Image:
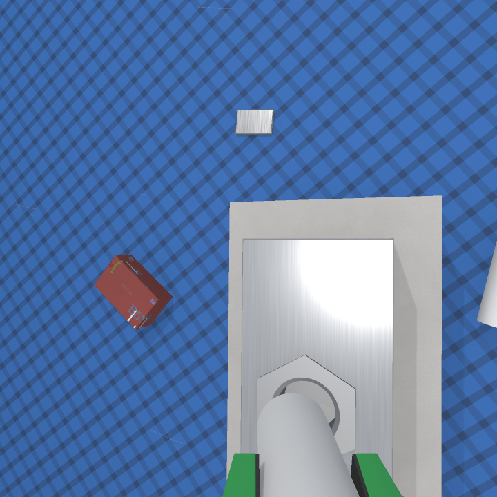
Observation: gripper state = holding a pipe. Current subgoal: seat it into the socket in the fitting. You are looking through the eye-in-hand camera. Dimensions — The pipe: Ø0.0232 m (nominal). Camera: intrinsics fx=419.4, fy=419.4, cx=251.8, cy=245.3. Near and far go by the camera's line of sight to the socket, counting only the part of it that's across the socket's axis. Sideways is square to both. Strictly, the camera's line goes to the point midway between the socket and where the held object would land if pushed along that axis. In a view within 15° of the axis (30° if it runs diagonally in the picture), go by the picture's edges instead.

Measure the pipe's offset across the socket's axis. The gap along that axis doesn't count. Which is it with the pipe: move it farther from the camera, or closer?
Move it farther from the camera, 9.5 mm.
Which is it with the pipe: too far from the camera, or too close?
Too close to the camera, 9.5 mm.
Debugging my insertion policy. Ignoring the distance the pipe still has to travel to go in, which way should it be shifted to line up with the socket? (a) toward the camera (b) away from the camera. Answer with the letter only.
b
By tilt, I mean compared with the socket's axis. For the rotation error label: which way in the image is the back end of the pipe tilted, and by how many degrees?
Right, 16.7°
